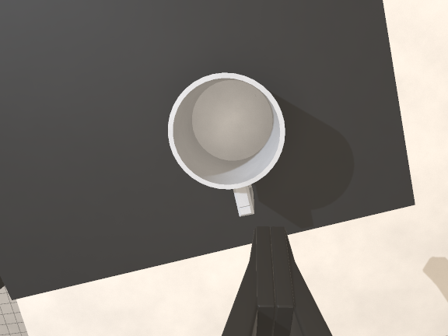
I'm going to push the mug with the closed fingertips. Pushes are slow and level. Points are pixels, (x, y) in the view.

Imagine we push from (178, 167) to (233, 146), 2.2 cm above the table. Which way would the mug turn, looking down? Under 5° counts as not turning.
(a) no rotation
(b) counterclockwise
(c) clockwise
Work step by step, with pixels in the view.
In the view, it goes mostly right.
The center of mass is at (231, 131).
The push's line passes below the center of mass.
Pushing right, below the center of mass, turns it counterclockwise.
Answer: b
